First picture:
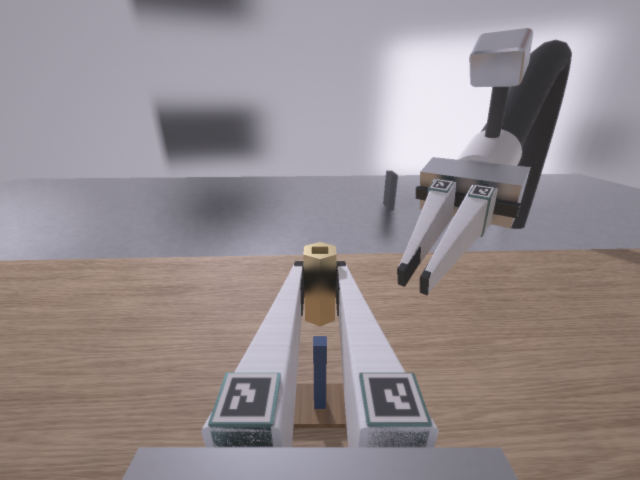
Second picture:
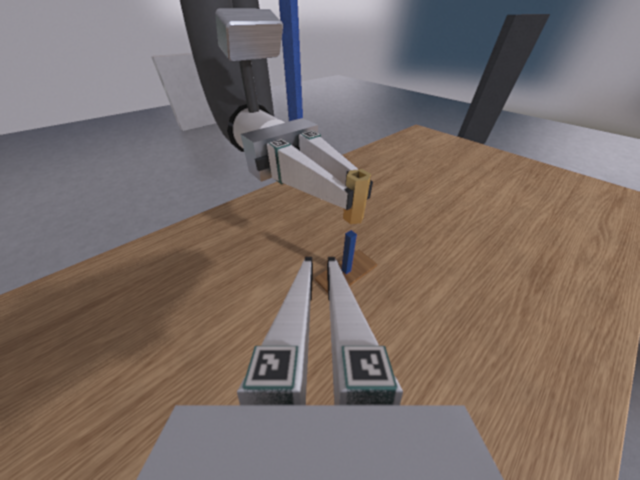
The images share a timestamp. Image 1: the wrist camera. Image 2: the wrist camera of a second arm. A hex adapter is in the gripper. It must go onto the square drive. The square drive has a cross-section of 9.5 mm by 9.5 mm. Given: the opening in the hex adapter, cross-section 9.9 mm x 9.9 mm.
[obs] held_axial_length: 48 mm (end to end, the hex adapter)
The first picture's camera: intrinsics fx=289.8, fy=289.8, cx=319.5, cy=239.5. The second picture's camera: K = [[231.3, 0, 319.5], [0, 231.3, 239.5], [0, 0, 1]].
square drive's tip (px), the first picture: (320, 341)
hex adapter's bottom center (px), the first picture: (320, 315)
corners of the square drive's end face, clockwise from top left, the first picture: (313, 336), (326, 336), (327, 346), (312, 346)
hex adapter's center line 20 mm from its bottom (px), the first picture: (320, 290)
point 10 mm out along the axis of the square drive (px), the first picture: (320, 329)
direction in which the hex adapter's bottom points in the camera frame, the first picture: [0.00, 0.91, 0.42]
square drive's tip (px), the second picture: (351, 233)
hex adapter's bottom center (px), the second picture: (353, 218)
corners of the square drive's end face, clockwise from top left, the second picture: (344, 233), (351, 229), (357, 234), (351, 238)
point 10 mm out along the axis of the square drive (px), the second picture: (352, 226)
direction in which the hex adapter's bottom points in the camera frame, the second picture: [0.00, 0.71, 0.70]
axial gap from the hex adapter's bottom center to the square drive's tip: 22.1 mm
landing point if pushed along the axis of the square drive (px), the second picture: (351, 233)
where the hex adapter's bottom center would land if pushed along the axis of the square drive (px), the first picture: (320, 341)
